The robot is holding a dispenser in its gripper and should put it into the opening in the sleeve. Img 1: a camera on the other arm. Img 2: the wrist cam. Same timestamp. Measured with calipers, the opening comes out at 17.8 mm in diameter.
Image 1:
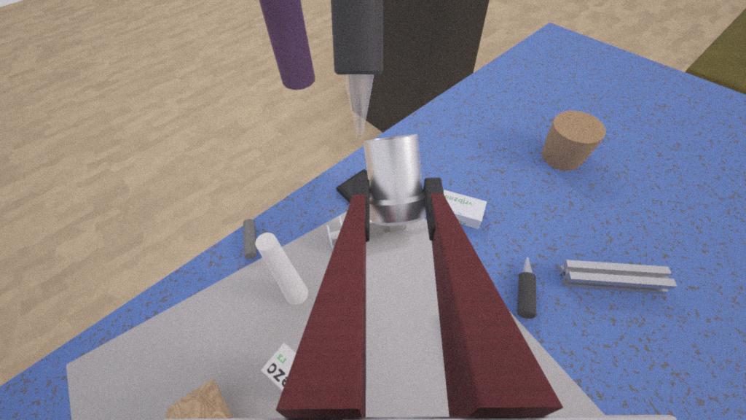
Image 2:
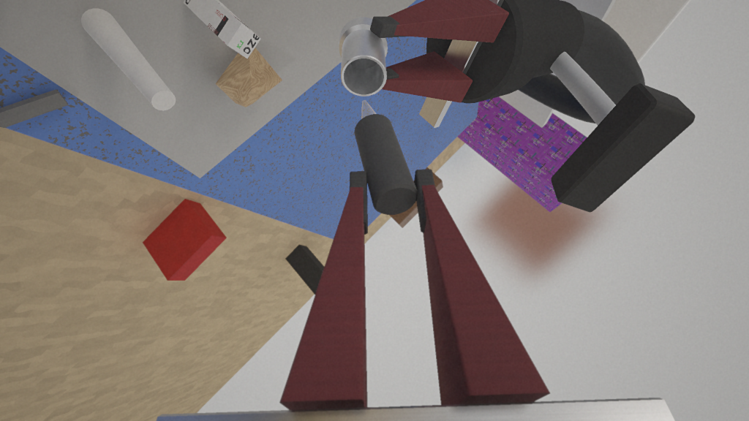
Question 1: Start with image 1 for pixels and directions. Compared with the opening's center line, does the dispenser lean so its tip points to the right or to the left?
Left
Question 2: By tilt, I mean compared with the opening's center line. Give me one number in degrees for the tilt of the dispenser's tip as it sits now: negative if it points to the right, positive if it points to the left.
+6°
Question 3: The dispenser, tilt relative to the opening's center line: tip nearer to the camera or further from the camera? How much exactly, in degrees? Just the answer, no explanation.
8° further
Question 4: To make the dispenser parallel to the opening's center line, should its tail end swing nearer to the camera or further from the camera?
Further
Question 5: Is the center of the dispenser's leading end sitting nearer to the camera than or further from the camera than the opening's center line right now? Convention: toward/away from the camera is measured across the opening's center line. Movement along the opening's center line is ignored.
Nearer
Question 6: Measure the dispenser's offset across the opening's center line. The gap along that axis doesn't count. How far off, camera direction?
3.1 mm too close to the camera.
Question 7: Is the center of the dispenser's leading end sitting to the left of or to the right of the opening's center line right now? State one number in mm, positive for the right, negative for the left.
-10.9
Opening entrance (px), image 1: (390,137)
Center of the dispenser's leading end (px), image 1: (360,135)
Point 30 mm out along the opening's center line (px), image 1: (380,50)
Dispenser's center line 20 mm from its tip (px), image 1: (358,75)
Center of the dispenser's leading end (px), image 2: (364,102)
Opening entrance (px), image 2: (363,77)
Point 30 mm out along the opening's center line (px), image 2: (364,122)
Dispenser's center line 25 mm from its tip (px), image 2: (375,135)
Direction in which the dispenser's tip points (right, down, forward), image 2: [-0.20, -0.76, 0.61]
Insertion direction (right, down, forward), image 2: [-0.03, -0.82, 0.57]
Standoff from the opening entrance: 2.1 mm
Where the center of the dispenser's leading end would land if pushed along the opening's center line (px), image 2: (364,99)
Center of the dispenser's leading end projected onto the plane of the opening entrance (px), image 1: (360,141)
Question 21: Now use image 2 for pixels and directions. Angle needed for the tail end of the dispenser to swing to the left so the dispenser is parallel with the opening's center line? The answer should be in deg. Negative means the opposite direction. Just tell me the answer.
10
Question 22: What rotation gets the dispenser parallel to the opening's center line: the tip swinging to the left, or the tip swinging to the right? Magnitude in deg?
10° right
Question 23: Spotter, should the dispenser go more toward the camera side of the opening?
Yes
